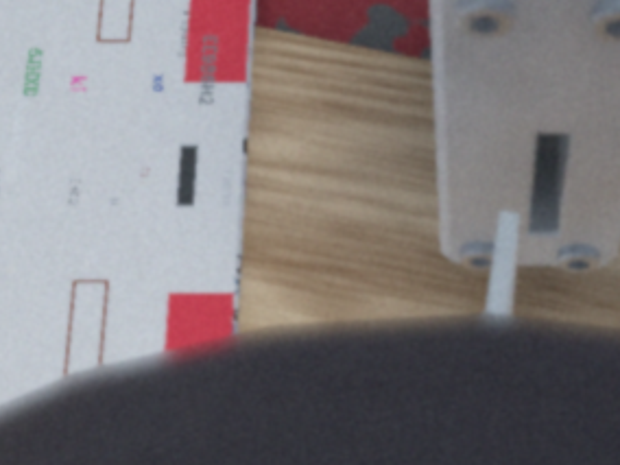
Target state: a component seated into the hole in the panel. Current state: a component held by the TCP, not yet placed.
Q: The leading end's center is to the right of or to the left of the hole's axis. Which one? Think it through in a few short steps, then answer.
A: Leading end at x=507, y=259, hole at x=548, y=188
Gap along the axis ≈ 12.1 mm
Pushed straight in, it lands at x=509, y=167
Its miss has a component of 39.3 px to the left
Scale that way ≈ 8.24 px/mm
Offset = 39.3 / 8.24 = 4.8 mm
Answer: left
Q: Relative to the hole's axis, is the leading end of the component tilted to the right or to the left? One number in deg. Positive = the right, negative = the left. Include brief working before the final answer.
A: Leading end at x=507, y=259
10 mm back along its center line: x=496, y=338
If it were straight, that would be at x=505, y=339
The difference has a component of 9.1 px to the left
At about 8.74 px/mm, that's 9.1 / 8.74 = 1.0 mm
Its back end leans asin(1.0 / 10) = 6° that way, so its leading end points to the right
Answer: 6
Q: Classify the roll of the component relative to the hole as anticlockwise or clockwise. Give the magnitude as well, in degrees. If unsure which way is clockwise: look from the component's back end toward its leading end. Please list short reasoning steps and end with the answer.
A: Across its leading end, its midline runs from x=498, y=258 to x=515, y=260
Matched to the hole, that would run from x=498, y=258 to x=515, y=260
So it's rolled about 0°
Answer: 0°
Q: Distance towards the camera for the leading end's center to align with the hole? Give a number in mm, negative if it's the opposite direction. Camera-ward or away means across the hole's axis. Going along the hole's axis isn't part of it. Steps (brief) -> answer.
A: Leading end at x=507, y=259, hole at x=548, y=188
Gap along the axis ≈ 12.1 mm
Pushed straight in, it lands at x=509, y=167
Its miss has a component of 20.6 px nearer to the camera
Scale that way ≈ 3.99 px/mm
Offset = 20.6 / 3.99 = 5.2 mm
Answer: -5.2
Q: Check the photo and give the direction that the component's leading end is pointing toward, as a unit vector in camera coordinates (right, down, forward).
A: [0.13, -0.93, 0.33]
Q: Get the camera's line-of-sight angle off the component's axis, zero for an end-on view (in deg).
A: 64
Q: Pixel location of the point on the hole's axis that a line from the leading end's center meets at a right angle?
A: x=547, y=278
